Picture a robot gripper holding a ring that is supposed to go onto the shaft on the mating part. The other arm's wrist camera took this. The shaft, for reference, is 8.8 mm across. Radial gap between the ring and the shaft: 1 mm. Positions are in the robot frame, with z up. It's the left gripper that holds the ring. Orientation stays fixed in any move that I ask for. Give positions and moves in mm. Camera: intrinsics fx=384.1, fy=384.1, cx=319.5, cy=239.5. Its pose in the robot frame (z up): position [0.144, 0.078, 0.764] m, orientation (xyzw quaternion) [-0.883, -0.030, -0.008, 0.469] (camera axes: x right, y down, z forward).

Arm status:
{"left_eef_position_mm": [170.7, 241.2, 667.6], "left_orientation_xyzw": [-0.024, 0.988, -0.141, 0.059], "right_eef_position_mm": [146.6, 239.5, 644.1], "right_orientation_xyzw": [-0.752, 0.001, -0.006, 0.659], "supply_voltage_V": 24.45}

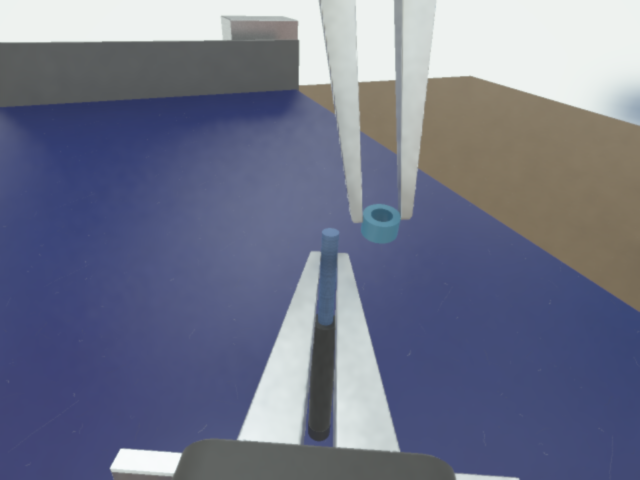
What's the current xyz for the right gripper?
[146.6, 239.5, 644.1]
